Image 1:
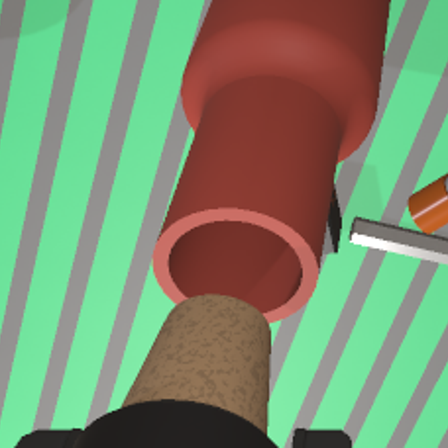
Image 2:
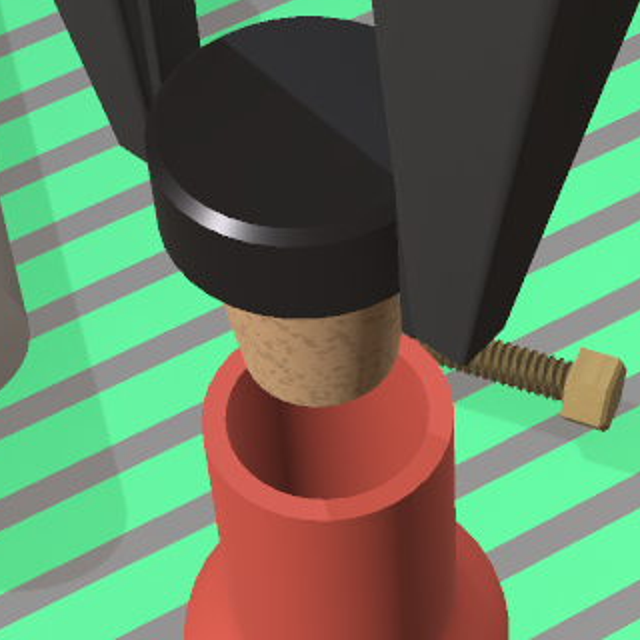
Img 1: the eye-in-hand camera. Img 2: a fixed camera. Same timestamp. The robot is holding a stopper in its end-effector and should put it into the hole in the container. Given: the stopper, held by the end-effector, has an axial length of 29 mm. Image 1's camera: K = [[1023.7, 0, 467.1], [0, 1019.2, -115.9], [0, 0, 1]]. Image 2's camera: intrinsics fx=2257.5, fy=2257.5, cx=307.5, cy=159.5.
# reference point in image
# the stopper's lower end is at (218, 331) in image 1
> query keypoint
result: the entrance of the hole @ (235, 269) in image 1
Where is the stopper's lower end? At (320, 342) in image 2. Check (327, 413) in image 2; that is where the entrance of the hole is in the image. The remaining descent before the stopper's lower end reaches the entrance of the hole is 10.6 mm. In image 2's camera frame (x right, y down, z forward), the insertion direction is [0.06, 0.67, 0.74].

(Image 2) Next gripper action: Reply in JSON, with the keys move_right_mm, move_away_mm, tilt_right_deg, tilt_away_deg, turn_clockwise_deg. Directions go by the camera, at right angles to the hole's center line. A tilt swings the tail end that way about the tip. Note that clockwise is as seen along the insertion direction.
{"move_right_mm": 0.0, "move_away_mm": -0.2, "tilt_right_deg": 0, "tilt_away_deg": 0, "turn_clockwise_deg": 0}

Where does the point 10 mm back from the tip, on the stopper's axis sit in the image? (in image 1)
(200, 399)

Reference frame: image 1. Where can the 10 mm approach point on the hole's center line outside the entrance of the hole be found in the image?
(220, 328)

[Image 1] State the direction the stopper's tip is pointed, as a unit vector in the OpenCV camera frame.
[0.00, -0.46, 0.89]

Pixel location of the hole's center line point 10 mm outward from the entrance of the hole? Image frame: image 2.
(321, 348)

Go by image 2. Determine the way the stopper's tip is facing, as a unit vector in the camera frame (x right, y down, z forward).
[0.06, 0.67, 0.74]

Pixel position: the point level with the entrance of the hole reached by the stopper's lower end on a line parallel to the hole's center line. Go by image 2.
(326, 412)

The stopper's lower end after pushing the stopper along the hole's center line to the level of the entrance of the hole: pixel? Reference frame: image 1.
(234, 269)
